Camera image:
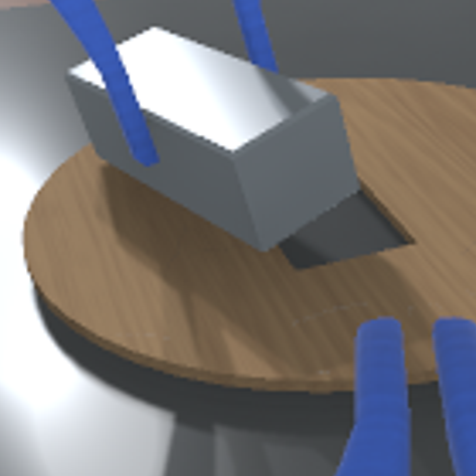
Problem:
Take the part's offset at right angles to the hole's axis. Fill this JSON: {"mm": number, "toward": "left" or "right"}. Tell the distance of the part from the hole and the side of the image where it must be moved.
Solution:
{"mm": 15.4, "toward": "right"}
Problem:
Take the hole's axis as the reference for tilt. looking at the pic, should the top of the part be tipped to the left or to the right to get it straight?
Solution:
right
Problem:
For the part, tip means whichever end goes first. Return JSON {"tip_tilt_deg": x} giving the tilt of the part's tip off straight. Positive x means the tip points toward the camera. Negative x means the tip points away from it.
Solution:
{"tip_tilt_deg": -4}
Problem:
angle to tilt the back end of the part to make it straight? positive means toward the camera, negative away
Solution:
-4°
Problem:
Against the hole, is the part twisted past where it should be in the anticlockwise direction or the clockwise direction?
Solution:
anticlockwise
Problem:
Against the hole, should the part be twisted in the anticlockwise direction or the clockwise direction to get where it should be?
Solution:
clockwise
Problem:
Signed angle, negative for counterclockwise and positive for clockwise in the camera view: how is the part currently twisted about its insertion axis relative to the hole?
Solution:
-19°
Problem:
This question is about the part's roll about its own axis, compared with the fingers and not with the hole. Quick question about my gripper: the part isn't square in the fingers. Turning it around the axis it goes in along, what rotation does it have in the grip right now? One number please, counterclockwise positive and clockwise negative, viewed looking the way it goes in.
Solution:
8°
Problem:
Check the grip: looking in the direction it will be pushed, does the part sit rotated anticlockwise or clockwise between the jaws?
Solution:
It sits rotated anticlockwise between the jaws.
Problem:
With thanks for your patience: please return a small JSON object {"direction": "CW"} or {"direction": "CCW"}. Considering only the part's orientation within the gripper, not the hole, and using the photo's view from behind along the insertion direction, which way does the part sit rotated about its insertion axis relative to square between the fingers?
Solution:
{"direction": "CCW"}
